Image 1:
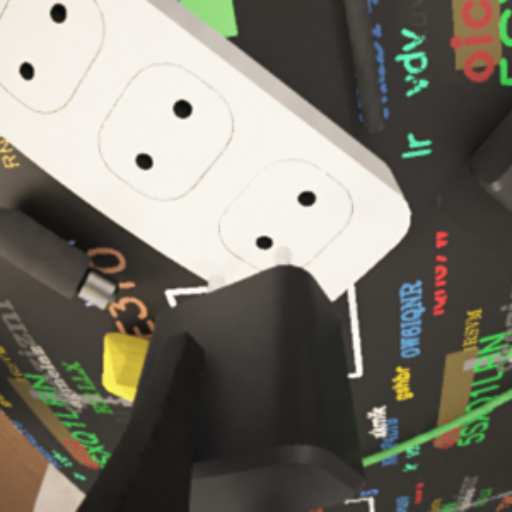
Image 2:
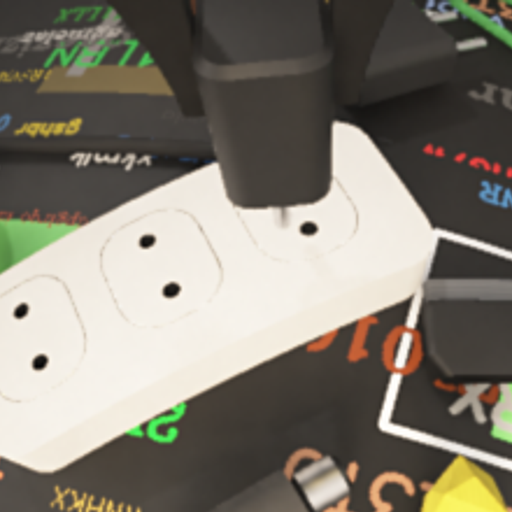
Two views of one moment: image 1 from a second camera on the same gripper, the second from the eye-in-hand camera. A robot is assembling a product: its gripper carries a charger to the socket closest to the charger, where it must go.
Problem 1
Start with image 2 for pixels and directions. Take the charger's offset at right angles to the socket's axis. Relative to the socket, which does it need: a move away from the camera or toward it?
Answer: away

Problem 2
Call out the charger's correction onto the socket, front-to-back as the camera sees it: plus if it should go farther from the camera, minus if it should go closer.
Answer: +8.7 mm

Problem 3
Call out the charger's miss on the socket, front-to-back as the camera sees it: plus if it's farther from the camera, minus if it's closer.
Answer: -8.7 mm

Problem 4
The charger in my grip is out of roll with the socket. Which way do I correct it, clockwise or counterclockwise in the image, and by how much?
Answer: Counterclockwise, by 22°.

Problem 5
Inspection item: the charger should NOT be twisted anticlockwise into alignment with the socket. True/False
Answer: False

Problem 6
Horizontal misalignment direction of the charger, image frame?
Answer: left
